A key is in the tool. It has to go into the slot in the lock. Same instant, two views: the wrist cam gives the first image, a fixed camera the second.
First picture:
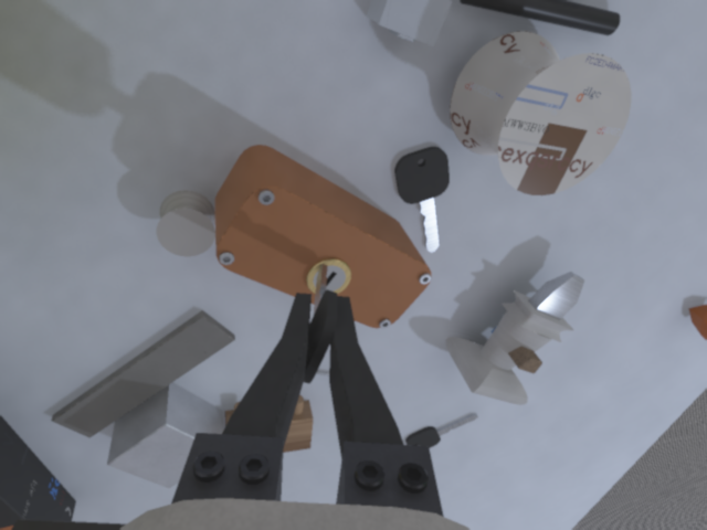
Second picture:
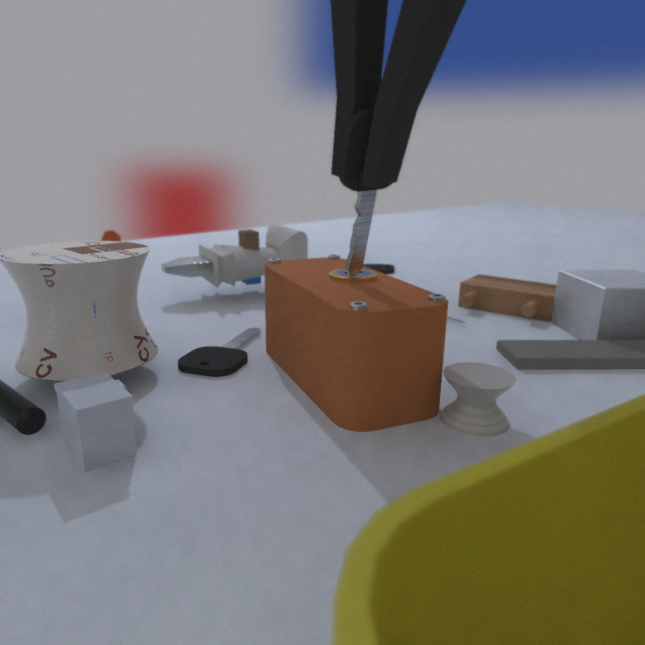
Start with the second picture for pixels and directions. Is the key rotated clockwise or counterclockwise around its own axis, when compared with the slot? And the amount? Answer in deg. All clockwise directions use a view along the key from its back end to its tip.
13° counterclockwise

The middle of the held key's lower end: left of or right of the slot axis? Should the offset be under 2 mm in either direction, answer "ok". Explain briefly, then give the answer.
Tip at (351, 275), slot at (353, 272)
Gap along the axis ≈ 0.5 mm
Pushed straight in, it lands at (351, 276)
Its miss has a component of 1.4 px left
Scale that way ≈ 2.63 px/mm
Offset = 1.4 / 2.63 = 0.5 mm
Answer: ok

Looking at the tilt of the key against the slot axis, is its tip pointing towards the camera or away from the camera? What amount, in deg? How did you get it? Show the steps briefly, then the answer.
If it were straight, the key would be seen about 78° from end-on
It's seen about 65° from end-on
Its back end leans 78 - 65 = 13° towards the camera, so its tip points away from the camera
Answer: 13° away

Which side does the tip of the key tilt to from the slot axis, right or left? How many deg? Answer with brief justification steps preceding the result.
Tip at (351, 275)
30 mm back along its center line: (365, 197)
If it were straight, that would be at (354, 192)
The difference has a component of 11.3 px right
At about 2.85 px/mm, that's 11.3 / 2.85 = 4.0 mm
Its back end leans asin(4.0 / 30) = 8° that way, so its tip points left
Answer: 8° left

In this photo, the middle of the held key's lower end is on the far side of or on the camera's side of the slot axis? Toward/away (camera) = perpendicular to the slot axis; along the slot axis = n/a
Camera's side

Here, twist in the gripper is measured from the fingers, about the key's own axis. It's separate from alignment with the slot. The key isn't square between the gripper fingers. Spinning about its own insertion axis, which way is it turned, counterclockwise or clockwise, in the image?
clockwise

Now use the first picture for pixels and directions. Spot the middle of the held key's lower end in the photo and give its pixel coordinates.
(322, 267)

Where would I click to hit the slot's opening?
(329, 279)

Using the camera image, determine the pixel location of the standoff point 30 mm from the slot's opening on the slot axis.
(347, 328)

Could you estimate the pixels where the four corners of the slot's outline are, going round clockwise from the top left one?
(332, 271), (337, 273), (326, 286), (322, 284)

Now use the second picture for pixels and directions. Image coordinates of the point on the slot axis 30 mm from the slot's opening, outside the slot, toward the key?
(355, 193)

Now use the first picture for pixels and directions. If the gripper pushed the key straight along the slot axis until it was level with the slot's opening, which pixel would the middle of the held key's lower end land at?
(322, 266)

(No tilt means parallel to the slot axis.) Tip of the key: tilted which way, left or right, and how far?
10° to the right
